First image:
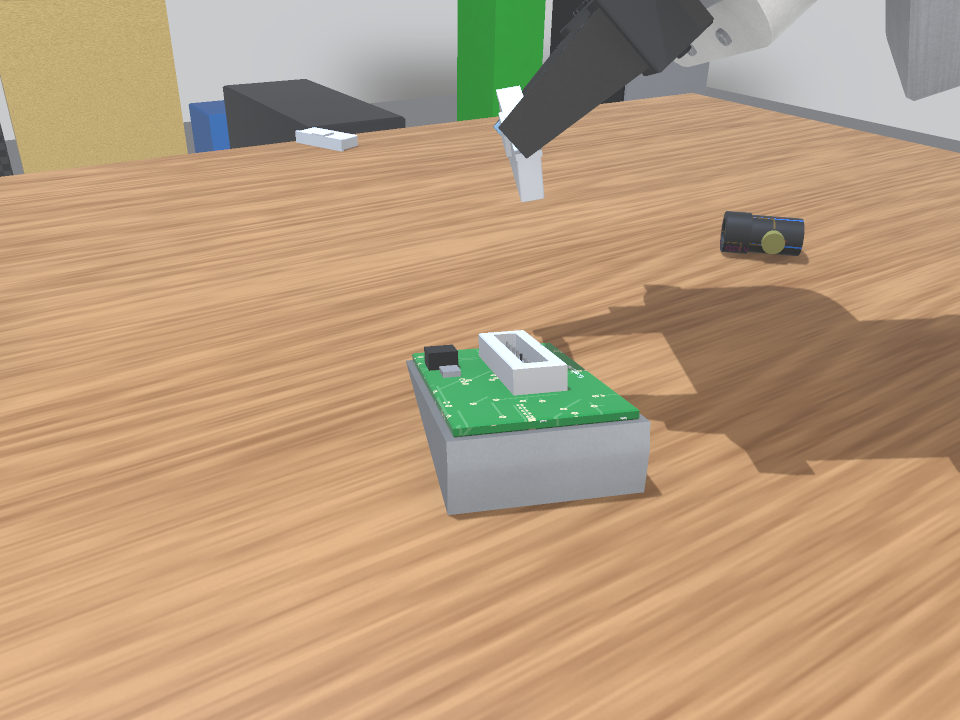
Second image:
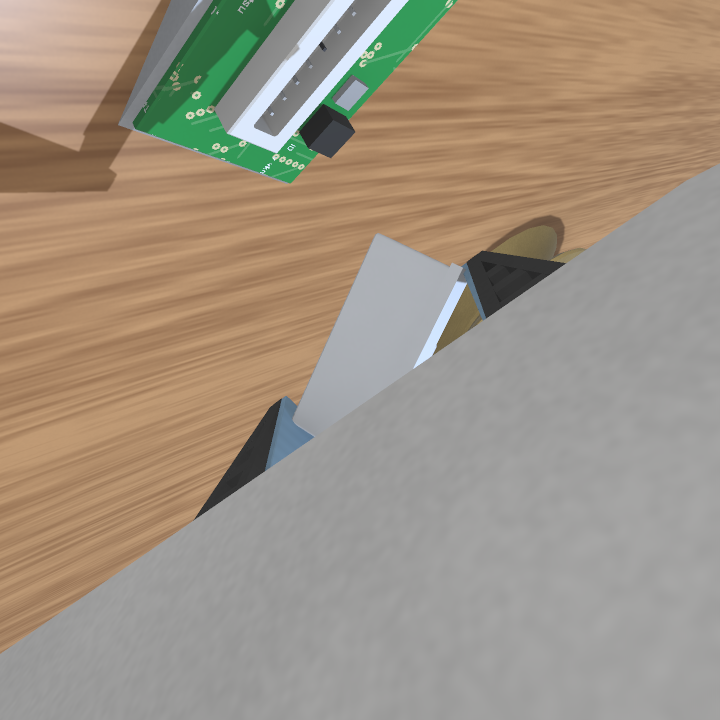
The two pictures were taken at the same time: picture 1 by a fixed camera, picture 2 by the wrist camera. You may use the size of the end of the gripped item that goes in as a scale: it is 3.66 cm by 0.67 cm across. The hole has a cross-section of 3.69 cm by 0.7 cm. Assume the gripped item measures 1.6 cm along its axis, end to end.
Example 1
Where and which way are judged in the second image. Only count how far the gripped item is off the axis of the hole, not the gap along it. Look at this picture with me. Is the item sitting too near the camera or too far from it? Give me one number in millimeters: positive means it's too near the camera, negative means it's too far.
-2 mm
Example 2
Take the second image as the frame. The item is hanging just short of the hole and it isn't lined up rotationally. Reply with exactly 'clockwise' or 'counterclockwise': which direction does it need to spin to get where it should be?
counterclockwise
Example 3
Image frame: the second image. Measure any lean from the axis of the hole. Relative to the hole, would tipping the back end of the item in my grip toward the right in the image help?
No
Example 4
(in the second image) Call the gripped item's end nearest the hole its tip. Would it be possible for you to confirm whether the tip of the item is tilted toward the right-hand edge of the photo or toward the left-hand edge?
It is tilted toward the left-hand edge.
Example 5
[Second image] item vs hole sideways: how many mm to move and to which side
22 mm, right
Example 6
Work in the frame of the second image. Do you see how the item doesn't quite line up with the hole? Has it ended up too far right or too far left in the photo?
It's ended up too far left.
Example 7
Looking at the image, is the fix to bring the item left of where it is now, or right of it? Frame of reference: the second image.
The fix is to bring it right.
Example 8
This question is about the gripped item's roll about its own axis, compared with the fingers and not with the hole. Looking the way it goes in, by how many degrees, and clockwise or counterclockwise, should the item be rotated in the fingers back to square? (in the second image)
It should be rotated 2° clockwise back to square.
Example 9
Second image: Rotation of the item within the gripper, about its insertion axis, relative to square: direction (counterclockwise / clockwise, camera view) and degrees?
counterclockwise, 2°
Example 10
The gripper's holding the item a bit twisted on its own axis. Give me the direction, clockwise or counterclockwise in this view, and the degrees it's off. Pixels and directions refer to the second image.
Counterclockwise, 2°
